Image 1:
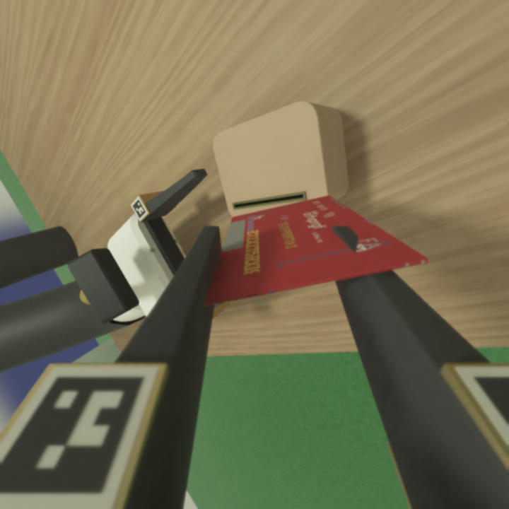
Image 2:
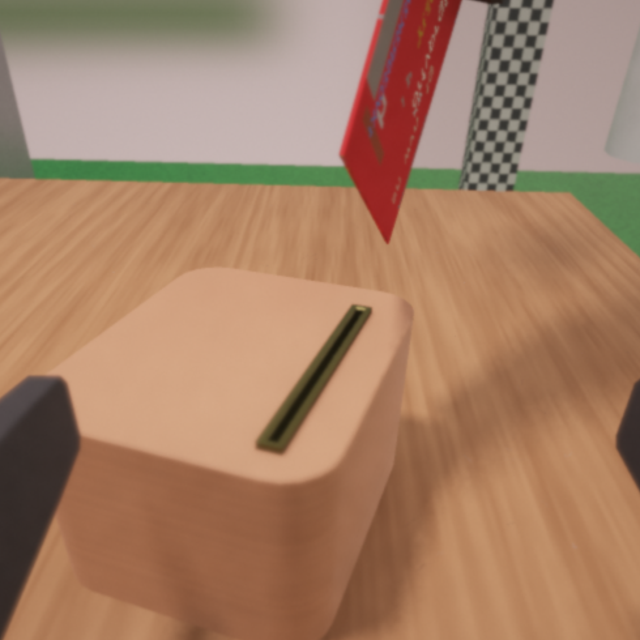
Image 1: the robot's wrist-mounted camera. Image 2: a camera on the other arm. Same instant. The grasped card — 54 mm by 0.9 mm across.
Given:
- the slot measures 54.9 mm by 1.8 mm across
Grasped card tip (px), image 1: (279, 206)
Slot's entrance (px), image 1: (265, 201)
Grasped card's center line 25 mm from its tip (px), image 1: (284, 218)
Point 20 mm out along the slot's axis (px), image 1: (248, 208)
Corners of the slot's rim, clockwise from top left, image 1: (234, 205), (301, 194), (302, 197), (235, 207)
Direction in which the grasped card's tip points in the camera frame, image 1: [0.00, -0.39, 0.92]
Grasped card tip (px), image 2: (368, 209)
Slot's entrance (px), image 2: (323, 363)
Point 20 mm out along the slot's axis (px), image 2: (327, 266)
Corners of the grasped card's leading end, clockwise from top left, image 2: (340, 159), (345, 160), (388, 243), (384, 242)
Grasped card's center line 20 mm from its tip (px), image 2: (397, 110)
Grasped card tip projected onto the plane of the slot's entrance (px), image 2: (360, 315)
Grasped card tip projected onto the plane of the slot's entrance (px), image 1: (297, 198)
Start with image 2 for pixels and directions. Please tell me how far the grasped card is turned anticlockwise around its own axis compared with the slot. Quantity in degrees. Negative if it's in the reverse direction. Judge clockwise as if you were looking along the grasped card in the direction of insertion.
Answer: -1
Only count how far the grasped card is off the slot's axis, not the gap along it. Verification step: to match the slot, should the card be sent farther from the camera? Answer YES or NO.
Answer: NO
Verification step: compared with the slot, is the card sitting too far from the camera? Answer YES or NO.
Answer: YES
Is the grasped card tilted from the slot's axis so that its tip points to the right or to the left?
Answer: Left
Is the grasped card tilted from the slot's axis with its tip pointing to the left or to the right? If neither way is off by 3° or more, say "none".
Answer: Left
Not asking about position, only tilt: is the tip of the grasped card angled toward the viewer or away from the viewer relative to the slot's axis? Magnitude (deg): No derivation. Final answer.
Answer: 31° toward
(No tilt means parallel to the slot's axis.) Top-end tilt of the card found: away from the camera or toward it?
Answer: The top end is tilted 31° away from the camera.
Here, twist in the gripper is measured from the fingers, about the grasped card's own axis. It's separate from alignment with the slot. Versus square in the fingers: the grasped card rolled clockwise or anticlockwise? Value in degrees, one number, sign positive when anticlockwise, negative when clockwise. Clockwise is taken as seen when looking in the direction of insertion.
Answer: 13
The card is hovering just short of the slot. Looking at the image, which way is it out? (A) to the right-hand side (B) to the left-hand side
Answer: A
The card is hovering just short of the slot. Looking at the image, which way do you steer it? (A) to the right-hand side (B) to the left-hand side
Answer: B
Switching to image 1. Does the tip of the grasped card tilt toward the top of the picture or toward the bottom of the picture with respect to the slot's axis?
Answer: Up
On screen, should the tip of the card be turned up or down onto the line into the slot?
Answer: down
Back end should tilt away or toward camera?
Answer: away
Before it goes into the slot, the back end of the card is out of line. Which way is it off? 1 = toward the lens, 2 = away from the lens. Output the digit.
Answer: 1
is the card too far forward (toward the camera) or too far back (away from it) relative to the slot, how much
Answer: too far forward, 23.0 mm
